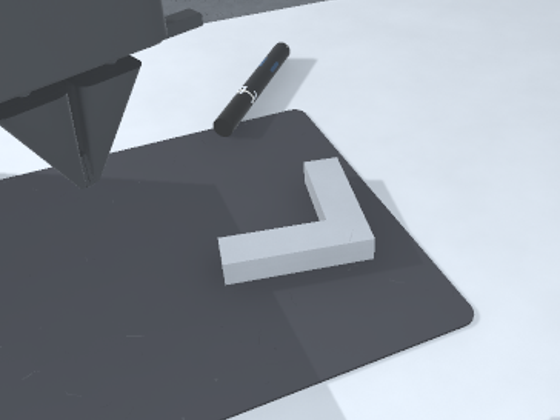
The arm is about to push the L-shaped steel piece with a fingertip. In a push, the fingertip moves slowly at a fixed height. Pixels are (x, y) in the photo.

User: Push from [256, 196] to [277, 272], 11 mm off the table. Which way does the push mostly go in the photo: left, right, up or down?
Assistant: down

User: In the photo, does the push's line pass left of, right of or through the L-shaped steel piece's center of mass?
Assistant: Left of it

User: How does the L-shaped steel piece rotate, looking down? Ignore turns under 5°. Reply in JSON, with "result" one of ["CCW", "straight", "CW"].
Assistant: {"result": "CCW"}
